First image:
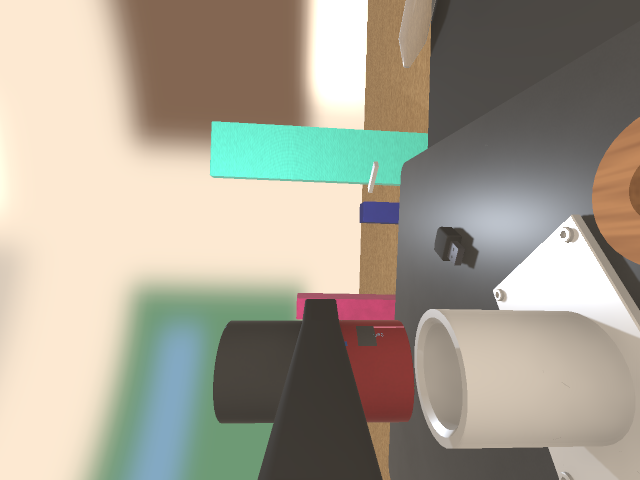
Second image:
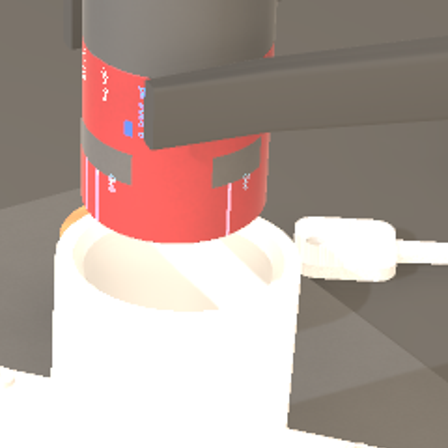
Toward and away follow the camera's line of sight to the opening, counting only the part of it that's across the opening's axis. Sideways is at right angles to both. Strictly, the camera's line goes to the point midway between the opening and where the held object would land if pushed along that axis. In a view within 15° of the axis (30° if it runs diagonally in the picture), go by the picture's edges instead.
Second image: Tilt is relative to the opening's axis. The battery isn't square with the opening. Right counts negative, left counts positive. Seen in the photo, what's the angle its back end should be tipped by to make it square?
-2°
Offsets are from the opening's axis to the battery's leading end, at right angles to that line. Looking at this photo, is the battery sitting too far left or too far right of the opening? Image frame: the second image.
It's sitting too far left.
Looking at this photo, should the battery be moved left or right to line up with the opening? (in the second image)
It should be moved right.
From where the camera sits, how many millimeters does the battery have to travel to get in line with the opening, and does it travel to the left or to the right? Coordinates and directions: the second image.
2 mm, to the right
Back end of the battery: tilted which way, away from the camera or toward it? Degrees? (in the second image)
Toward the camera, 3°
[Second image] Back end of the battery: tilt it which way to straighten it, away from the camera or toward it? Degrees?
Away from the camera, 3°
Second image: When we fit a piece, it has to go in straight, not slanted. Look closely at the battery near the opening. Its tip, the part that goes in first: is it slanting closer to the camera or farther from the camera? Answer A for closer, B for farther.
B
